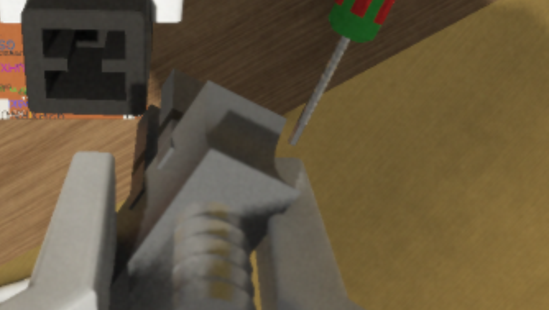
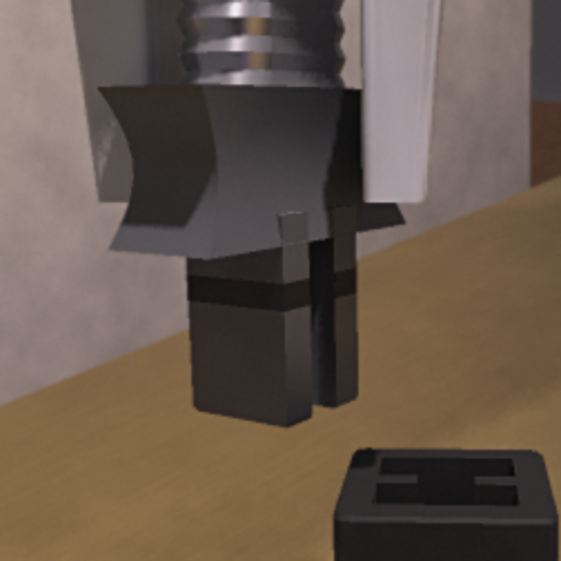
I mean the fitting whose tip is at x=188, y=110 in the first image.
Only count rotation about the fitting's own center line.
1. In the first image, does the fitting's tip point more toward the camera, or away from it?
away

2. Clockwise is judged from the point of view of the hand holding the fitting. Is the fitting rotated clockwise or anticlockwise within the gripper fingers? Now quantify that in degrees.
28 deg clockwise

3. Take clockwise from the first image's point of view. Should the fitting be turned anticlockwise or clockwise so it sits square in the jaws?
anticlockwise
